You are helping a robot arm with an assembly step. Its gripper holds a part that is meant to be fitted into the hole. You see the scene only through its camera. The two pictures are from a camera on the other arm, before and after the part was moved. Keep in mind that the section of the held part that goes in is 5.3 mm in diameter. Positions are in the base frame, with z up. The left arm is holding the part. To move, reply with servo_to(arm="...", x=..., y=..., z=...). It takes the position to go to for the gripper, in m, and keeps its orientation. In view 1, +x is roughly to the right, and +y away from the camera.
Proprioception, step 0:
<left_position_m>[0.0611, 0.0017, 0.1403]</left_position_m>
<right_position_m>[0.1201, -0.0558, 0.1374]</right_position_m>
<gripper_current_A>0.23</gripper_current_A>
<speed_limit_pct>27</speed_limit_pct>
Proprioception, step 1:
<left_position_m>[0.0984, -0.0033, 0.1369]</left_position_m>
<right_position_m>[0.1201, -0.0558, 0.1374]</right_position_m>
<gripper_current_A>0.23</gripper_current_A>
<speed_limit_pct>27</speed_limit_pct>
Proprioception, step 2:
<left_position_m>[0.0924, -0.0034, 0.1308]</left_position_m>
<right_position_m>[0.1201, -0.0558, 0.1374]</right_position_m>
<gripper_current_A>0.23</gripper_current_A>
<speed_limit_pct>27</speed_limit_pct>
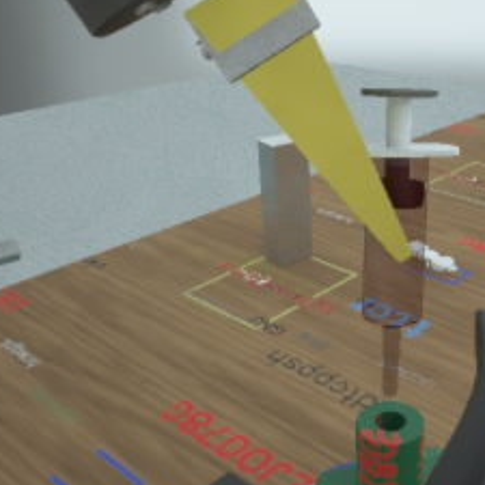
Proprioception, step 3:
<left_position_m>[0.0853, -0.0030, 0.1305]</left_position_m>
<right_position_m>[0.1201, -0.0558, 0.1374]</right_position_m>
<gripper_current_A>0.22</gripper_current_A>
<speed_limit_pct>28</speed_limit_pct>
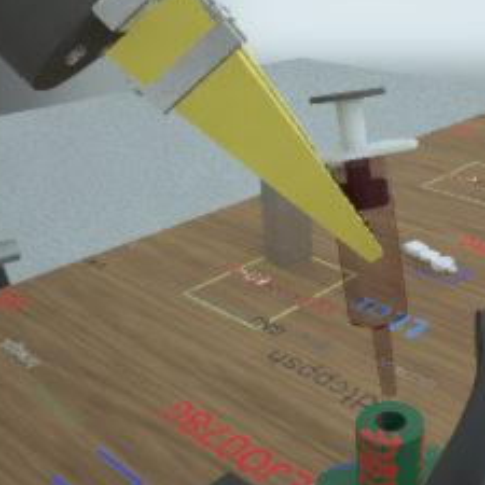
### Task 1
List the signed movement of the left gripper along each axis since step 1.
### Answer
[-0.0131, 0.0003, -0.0064]
